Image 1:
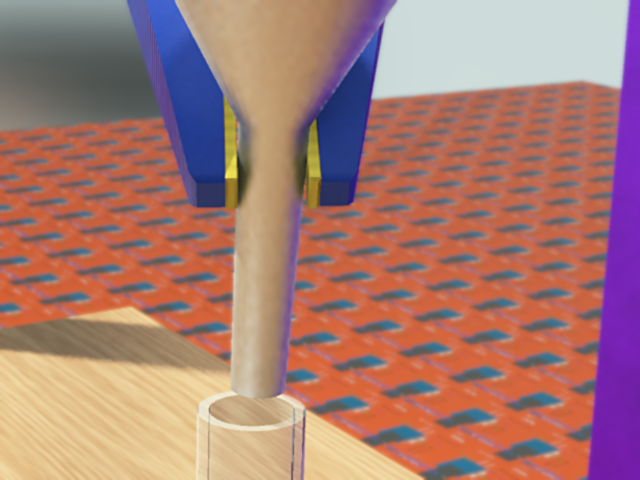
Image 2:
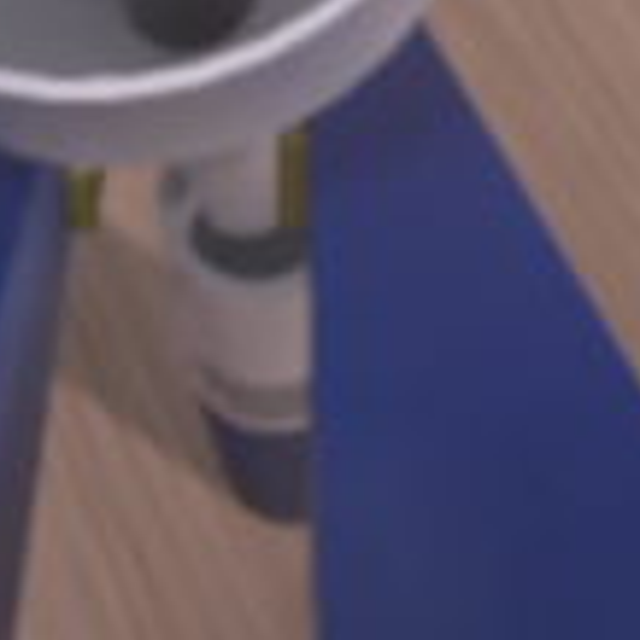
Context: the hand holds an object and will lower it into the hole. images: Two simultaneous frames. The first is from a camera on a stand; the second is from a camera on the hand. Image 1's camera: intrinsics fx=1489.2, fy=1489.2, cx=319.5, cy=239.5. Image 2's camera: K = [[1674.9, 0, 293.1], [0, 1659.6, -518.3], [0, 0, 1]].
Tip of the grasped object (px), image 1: (257, 388)
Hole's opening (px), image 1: (251, 409)
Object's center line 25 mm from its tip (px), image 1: (266, 241)
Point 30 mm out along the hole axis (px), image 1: (255, 233)
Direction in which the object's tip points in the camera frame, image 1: [-0.07, 0.96, 0.26]
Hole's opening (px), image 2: (257, 196)
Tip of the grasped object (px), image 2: (245, 180)
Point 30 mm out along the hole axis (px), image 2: (240, 79)
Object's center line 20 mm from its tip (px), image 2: (223, 103)
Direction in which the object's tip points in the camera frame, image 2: [0.06, 0.63, 0.77]
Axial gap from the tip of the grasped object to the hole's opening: 3.9 mm
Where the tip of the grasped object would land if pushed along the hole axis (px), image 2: (247, 193)
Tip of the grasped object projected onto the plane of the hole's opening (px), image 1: (257, 410)
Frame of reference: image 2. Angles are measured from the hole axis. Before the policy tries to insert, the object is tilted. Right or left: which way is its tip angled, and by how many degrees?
Right, 2 degrees
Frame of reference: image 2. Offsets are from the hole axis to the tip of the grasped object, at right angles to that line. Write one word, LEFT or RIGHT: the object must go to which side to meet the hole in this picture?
RIGHT
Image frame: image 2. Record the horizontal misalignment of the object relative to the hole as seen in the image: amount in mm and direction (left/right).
0.8 mm left
